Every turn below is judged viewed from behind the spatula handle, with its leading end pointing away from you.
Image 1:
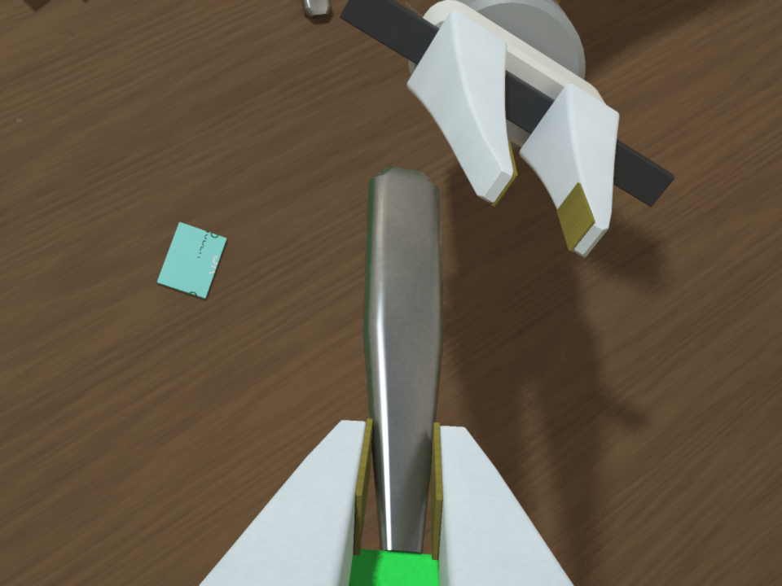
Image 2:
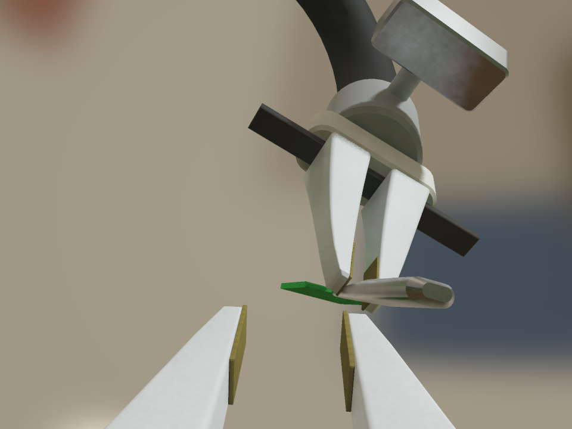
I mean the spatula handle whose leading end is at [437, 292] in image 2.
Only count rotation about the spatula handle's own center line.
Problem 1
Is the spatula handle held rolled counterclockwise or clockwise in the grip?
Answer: clockwise
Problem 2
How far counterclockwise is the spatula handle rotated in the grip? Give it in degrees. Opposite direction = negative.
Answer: -15
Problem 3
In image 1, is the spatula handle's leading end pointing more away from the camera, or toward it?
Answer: away
